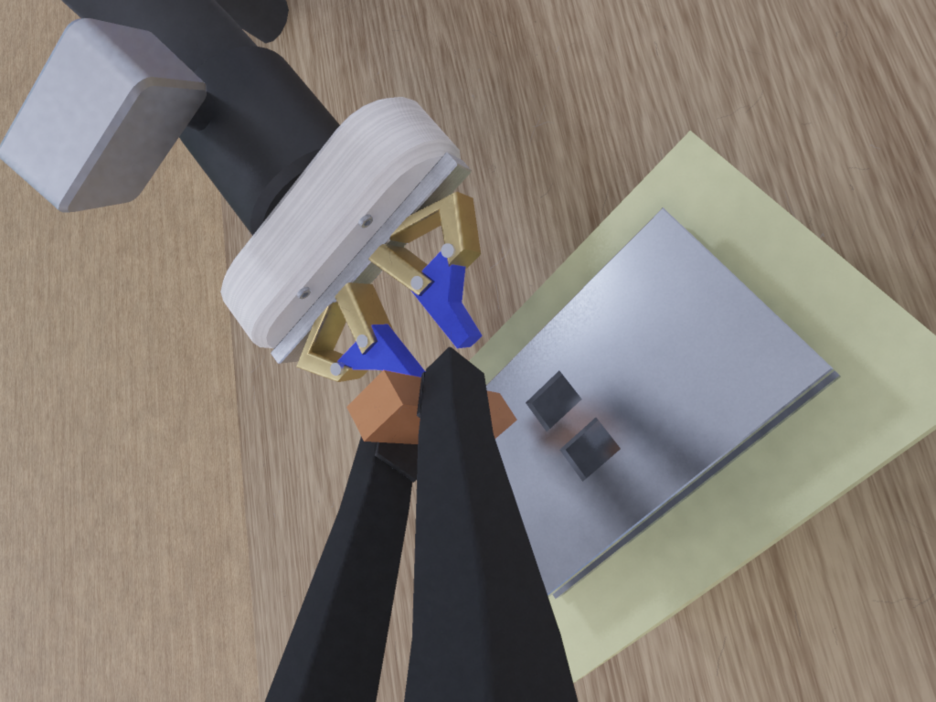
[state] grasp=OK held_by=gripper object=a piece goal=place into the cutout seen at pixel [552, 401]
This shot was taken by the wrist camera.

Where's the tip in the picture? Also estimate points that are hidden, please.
(492, 420)

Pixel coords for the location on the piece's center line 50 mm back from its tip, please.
(384, 406)

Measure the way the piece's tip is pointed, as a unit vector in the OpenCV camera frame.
[0.54, 0.15, 0.83]

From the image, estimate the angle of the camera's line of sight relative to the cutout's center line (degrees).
27 degrees

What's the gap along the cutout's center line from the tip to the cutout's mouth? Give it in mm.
17.6 mm

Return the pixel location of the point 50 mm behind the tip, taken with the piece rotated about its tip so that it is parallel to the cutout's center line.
(379, 412)

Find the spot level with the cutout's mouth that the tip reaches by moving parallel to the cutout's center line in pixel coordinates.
(521, 422)

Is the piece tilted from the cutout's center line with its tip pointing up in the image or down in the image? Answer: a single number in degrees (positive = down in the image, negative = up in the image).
2

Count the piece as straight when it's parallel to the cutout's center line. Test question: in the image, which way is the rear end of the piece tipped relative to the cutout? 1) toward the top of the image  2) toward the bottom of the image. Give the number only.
1

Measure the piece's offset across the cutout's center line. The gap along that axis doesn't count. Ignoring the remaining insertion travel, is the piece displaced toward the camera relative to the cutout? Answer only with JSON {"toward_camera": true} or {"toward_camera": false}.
{"toward_camera": false}

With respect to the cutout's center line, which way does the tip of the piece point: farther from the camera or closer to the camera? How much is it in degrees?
farther, 1 degree

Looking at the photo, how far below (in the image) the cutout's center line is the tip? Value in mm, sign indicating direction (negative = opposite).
7.9

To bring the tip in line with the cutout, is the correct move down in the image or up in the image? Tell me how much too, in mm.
up, 7.9 mm
